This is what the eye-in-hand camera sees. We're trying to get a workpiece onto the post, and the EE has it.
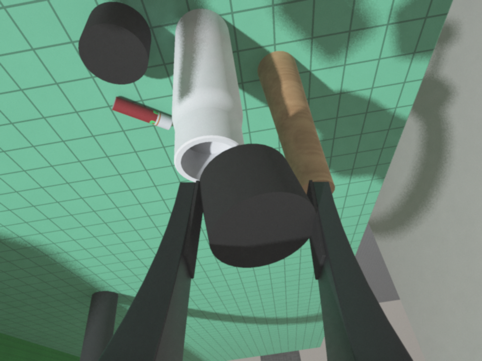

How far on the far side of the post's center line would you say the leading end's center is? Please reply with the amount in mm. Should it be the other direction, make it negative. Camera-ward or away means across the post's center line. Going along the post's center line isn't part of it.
-2

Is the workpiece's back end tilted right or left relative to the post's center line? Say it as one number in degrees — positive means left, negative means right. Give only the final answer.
-7

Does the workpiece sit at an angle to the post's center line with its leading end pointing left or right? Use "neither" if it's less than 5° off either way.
Left

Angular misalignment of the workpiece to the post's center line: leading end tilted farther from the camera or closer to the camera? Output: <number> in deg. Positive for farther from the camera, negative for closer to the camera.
11

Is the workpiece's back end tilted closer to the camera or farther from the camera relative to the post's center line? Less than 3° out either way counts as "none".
Closer

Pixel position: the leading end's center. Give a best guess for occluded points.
(245, 182)

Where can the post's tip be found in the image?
(210, 162)

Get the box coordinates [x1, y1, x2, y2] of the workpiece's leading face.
[198, 143, 289, 215]

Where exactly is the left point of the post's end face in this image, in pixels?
(176, 166)

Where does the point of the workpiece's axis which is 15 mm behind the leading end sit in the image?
(254, 208)

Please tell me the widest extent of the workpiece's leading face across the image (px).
93

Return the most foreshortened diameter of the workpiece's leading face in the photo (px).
69

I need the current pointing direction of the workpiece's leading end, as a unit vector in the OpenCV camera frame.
[-0.23, -0.63, 0.74]

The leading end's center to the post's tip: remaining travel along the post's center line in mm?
14 mm

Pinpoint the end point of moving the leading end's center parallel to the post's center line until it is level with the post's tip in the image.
(241, 156)

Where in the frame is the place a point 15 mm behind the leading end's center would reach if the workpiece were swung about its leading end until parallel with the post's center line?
(249, 214)

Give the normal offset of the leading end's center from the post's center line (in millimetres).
14

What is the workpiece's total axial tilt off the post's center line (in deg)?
13
